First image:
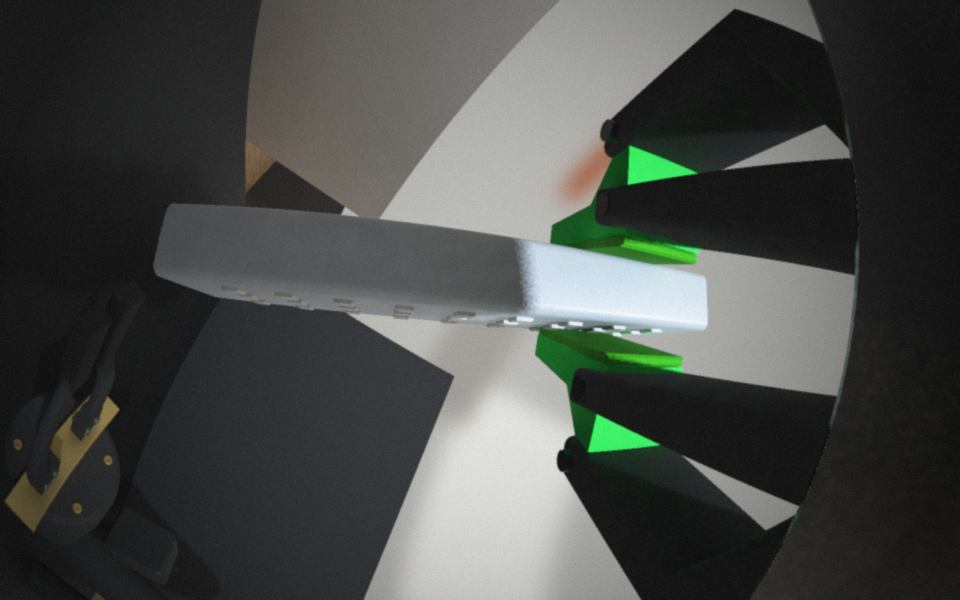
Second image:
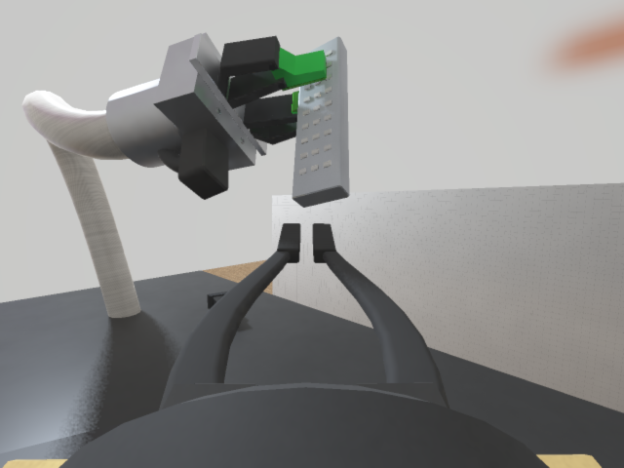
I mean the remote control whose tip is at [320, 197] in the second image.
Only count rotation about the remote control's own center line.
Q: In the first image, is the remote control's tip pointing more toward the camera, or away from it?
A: away
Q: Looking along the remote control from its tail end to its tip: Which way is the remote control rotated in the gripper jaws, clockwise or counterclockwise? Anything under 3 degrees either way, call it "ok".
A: clockwise
